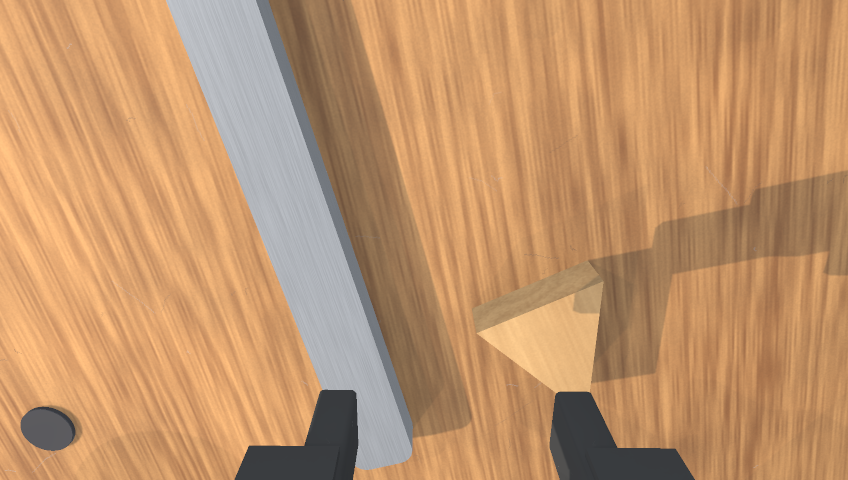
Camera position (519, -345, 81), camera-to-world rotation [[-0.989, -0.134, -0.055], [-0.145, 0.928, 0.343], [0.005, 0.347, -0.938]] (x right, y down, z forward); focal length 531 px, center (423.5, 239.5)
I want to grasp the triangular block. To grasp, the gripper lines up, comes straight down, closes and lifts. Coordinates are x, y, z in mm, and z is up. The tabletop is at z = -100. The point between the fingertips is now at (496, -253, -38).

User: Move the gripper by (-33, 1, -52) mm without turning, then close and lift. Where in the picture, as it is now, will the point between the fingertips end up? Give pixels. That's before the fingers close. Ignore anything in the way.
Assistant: (534, 334)

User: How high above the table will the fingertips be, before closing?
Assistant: 10 mm

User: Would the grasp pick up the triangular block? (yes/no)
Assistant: yes

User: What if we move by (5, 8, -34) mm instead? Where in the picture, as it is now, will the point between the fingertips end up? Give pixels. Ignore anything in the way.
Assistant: (431, 367)

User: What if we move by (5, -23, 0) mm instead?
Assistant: (448, 342)

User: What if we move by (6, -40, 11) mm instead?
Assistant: (460, 299)

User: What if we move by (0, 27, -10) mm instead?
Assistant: (437, 467)
